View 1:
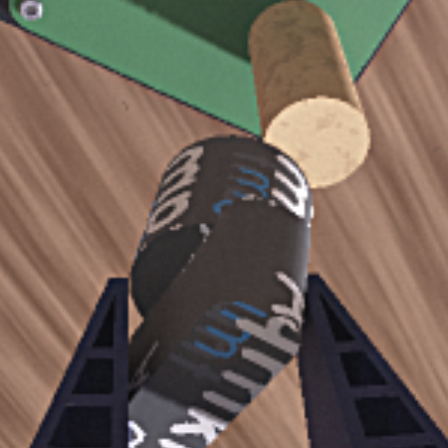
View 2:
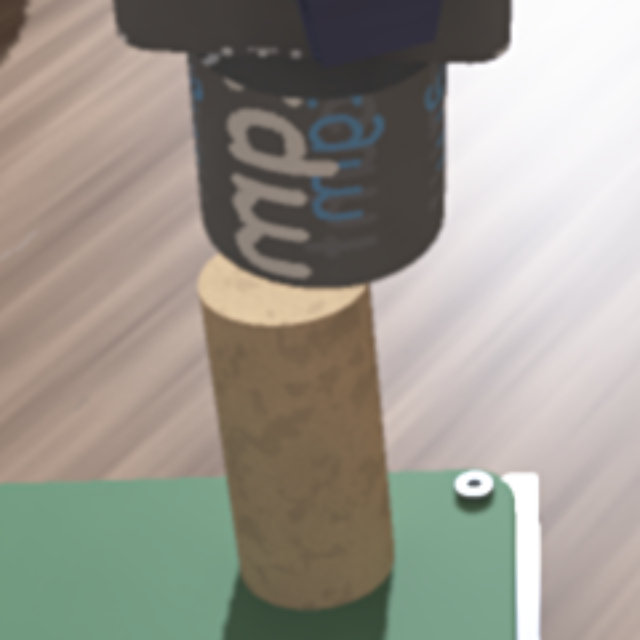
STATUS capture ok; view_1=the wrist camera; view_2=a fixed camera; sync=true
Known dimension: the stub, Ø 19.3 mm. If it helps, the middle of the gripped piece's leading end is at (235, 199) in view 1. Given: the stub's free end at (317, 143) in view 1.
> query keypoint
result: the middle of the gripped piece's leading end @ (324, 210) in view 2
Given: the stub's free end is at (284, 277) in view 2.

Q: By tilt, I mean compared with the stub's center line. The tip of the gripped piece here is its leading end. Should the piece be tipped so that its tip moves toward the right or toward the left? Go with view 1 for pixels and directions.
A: Its tip should move toward the left.

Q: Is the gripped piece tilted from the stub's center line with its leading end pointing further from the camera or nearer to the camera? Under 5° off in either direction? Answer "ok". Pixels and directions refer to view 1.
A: ok
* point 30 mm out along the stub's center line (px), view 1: (340, 249)
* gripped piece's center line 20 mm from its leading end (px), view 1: (218, 277)
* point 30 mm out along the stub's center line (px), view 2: (255, 36)
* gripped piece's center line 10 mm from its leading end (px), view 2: (321, 134)
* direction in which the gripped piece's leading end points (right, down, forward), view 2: [-0.09, 0.69, 0.71]
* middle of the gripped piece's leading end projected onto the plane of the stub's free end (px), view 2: (338, 344)
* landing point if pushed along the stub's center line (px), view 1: (231, 143)

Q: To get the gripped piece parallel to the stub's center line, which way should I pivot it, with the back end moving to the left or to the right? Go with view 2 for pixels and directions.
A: left

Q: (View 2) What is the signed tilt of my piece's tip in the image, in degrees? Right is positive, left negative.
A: -3°
